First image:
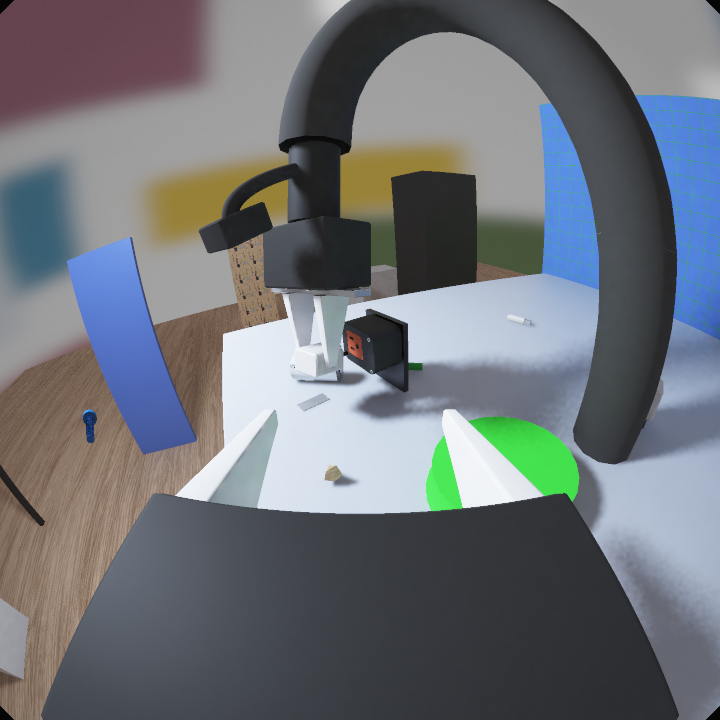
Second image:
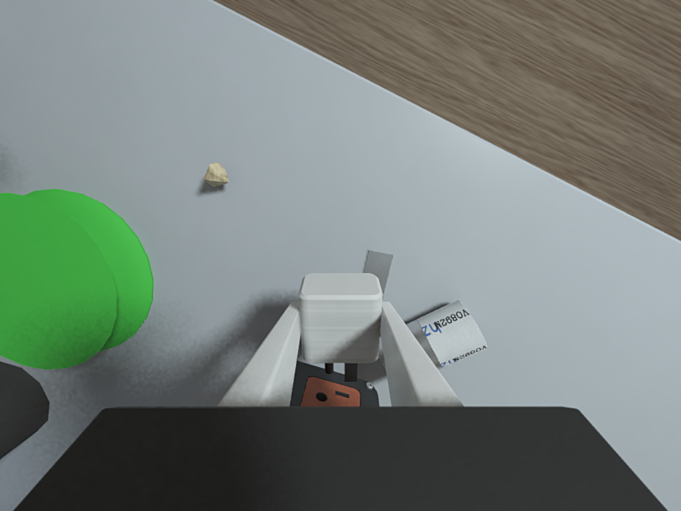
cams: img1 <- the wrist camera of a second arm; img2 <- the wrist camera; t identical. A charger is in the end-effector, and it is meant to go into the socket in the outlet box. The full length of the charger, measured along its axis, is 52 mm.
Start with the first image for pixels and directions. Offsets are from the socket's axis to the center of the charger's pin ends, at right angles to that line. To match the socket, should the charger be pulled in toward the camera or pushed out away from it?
Pulled in
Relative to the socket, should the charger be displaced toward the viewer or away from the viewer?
Toward the viewer
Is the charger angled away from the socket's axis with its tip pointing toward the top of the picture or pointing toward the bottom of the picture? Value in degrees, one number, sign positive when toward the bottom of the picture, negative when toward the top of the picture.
2.3
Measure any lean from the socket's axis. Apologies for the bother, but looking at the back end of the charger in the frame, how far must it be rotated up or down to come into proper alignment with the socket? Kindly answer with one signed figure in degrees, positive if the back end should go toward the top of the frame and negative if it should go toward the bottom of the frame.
-2.3°
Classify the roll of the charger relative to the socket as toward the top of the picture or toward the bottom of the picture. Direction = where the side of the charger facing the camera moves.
Up
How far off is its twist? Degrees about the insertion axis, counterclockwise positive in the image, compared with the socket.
+4.7
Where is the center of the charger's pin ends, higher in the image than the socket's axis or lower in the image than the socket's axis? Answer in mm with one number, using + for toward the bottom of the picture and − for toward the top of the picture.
3.3
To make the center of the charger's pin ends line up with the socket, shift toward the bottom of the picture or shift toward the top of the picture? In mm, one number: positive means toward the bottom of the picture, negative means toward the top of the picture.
-3.3
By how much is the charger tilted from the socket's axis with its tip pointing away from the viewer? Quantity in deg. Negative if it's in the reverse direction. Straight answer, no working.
18.3
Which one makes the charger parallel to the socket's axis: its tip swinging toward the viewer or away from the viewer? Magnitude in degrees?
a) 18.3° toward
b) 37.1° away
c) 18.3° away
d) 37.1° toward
a
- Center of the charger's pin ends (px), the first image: (342, 351)
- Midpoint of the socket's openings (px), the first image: (354, 344)
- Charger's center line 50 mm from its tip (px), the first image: (306, 362)
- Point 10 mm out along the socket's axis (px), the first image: (346, 347)
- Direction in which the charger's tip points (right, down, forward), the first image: [0.67, -0.22, 0.71]
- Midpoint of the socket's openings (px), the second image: (332, 400)
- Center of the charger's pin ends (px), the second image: (340, 371)
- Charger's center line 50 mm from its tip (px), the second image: (340, 288)
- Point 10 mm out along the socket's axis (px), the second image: (337, 384)
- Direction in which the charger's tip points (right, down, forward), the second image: [0.00, 0.92, 0.38]
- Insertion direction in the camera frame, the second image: [-0.27, 0.94, 0.22]
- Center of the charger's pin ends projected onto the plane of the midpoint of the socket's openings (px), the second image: (332, 395)
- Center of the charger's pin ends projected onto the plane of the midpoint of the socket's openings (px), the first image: (354, 347)
